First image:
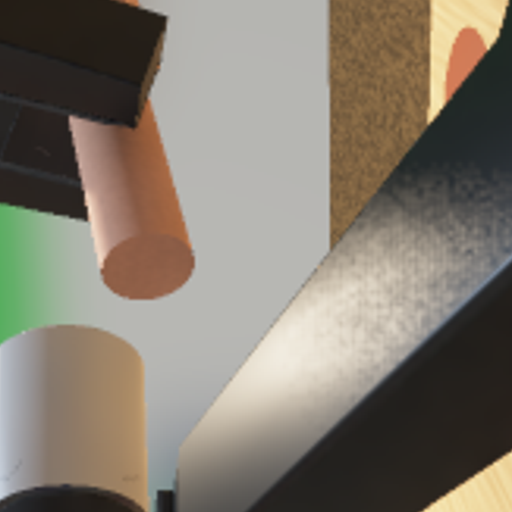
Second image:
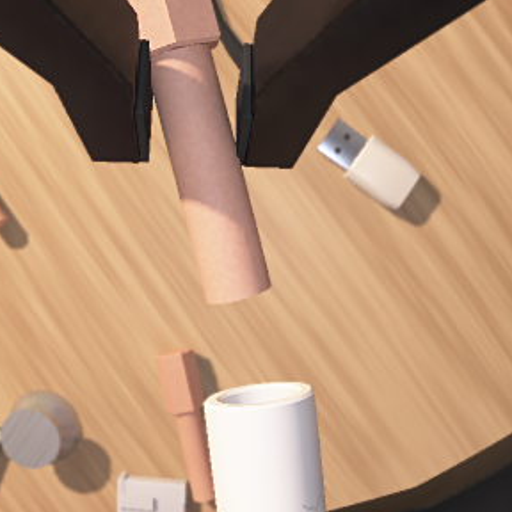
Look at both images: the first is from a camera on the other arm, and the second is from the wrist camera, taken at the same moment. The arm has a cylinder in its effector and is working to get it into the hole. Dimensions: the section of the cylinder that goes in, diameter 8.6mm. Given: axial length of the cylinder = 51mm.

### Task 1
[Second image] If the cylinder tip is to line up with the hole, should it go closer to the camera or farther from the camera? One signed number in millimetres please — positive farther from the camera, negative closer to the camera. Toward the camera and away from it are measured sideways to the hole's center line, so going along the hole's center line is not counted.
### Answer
-7.4

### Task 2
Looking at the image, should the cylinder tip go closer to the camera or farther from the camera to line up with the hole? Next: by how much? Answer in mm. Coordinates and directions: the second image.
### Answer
7.4 mm closer

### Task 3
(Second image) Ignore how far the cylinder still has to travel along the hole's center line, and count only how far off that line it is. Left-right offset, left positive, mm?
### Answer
0.9 mm

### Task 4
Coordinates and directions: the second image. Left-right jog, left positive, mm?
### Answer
-0.9 mm

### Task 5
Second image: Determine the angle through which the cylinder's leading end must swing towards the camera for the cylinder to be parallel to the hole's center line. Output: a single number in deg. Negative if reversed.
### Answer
7.0

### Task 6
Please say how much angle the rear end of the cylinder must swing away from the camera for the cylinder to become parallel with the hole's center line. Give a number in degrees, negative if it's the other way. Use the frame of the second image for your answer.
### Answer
7.0

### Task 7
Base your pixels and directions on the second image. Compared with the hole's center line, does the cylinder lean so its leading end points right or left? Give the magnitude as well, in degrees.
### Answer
6.8 degrees right
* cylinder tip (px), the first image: [148, 267]
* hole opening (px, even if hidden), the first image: [65, 367]
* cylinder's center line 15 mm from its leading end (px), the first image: [123, 166]
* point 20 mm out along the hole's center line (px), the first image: [65, 196]
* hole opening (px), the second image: [258, 393]
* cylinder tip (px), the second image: [239, 293]
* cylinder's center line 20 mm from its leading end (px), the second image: [200, 141]
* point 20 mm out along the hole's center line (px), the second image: [238, 227]
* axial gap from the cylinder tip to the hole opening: 11.8 mm
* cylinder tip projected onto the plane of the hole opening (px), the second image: [250, 383]
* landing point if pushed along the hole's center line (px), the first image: [152, 372]

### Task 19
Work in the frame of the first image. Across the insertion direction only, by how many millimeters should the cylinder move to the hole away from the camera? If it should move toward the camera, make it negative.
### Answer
-1.0 mm

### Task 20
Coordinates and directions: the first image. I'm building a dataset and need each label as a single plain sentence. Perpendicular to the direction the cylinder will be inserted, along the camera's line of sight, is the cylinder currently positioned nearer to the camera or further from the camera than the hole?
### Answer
It is positioned further from the camera.
